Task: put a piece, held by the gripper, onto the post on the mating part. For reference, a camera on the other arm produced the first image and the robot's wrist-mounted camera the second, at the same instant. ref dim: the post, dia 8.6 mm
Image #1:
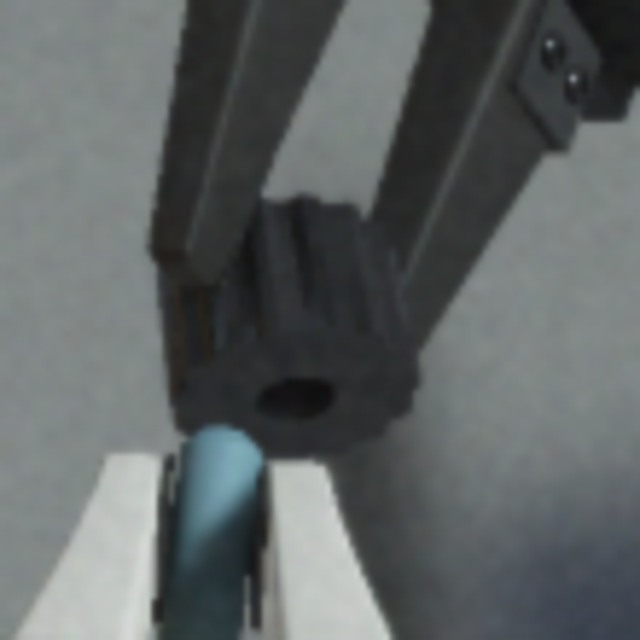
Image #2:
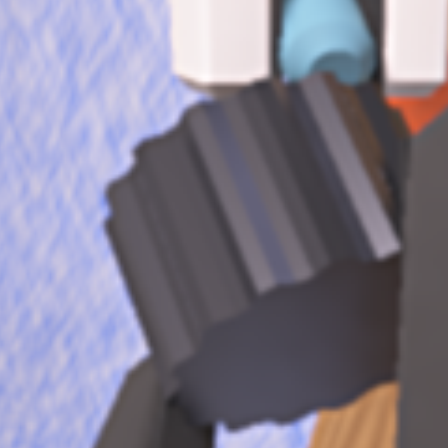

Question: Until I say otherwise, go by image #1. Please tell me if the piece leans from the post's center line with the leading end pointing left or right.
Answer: right

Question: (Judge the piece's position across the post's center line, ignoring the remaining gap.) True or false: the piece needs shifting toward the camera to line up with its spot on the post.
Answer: True

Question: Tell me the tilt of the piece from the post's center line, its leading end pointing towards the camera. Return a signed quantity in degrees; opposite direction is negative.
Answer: 16

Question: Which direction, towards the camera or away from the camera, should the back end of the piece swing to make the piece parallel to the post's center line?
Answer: towards

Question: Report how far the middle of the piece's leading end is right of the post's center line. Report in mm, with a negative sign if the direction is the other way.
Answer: 7.5

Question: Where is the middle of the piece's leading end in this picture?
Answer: (296, 399)

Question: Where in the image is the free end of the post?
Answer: (222, 434)

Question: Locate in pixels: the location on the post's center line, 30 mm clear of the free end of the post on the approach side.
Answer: (250, 176)

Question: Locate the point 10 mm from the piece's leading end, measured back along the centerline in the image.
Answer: (285, 325)

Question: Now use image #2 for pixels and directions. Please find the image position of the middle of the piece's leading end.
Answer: (256, 176)

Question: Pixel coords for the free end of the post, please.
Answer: (334, 73)

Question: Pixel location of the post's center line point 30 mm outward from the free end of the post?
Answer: (421, 298)

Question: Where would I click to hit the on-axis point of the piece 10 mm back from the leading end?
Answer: (295, 270)

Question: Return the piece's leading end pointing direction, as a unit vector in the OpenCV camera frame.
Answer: [-0.37, -0.85, 0.38]

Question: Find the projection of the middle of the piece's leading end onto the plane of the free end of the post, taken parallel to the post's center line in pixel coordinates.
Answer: (242, 130)

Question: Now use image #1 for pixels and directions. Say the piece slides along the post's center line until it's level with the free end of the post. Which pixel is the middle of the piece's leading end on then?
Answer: (290, 458)
